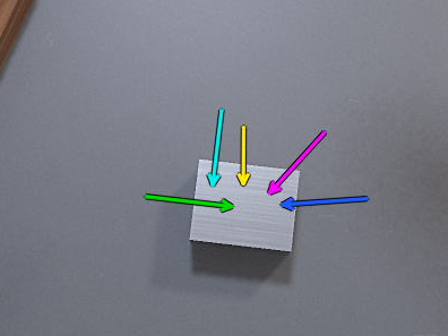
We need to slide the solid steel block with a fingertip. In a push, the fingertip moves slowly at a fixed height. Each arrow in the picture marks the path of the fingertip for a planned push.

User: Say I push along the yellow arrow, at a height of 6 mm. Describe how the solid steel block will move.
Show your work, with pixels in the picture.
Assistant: The push goes from (243, 127) to (243, 183).
In the picture, it goes mostly down.
The center of mass is at (244, 208).
The push's line passes through the center of mass.
Pushing down, through the center of mass, slides it with almost no turn.
Answer: It slides along with almost no turn.
